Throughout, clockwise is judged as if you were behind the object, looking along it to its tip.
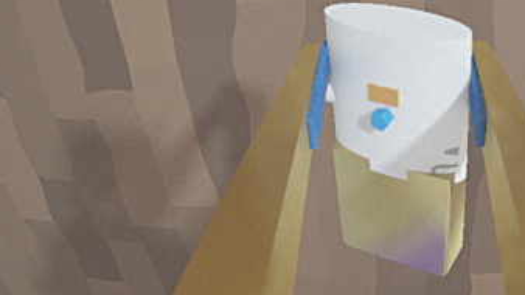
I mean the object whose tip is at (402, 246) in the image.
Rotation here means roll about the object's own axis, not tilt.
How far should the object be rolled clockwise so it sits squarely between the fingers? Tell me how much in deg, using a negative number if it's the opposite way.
-26
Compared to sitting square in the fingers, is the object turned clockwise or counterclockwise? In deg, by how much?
clockwise, 26°
